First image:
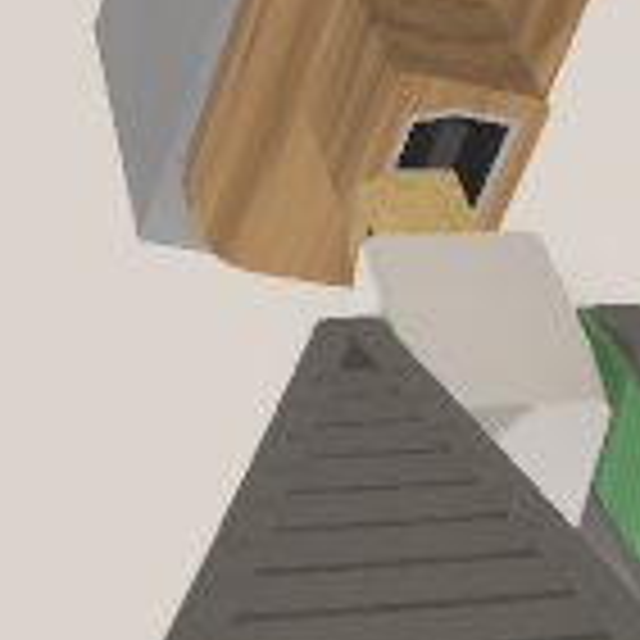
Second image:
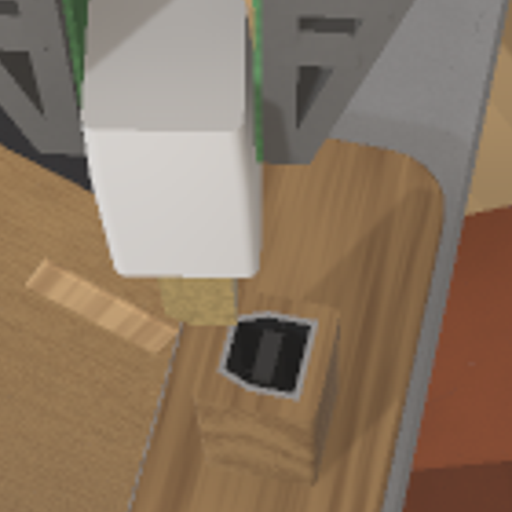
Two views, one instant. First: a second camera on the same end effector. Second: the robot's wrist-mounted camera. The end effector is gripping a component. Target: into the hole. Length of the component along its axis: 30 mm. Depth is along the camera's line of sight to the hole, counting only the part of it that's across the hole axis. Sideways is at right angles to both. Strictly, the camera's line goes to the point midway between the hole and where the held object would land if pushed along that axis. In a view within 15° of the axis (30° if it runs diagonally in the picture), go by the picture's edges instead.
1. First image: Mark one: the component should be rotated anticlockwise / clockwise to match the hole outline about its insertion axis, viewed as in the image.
clockwise
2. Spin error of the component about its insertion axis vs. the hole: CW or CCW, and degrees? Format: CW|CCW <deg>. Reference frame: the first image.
CCW 12
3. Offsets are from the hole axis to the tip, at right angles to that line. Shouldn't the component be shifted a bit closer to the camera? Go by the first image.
No
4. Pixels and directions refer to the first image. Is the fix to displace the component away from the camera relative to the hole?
Yes
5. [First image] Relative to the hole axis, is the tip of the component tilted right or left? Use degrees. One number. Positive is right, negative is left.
0
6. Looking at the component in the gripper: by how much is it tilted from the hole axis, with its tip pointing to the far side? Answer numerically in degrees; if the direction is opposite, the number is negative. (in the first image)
0
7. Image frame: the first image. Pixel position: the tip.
(398, 212)
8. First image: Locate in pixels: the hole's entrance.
(446, 162)
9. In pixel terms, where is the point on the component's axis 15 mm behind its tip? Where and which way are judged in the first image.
(446, 337)
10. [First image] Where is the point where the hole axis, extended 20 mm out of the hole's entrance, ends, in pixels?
(513, 317)
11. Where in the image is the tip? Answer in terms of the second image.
(202, 293)
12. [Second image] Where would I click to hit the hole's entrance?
(266, 352)
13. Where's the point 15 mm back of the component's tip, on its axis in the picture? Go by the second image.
(186, 192)
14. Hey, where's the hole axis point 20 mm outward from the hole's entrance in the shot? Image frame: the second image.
(257, 232)
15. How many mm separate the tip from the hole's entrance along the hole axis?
8.7 mm
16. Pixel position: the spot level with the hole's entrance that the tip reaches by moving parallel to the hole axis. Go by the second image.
(210, 341)
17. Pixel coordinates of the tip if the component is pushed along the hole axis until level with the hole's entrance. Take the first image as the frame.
(373, 149)
